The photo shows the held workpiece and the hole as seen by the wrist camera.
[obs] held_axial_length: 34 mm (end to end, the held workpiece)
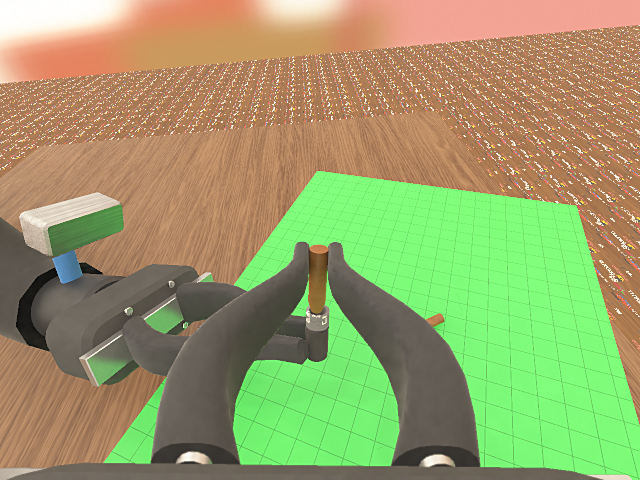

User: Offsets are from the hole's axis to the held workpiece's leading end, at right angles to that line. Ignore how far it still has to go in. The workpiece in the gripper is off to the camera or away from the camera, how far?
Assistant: To the camera, 3 mm.
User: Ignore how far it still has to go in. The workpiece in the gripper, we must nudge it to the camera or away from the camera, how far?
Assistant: Away from the camera, 3 mm.
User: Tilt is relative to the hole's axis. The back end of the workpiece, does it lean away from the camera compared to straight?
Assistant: No
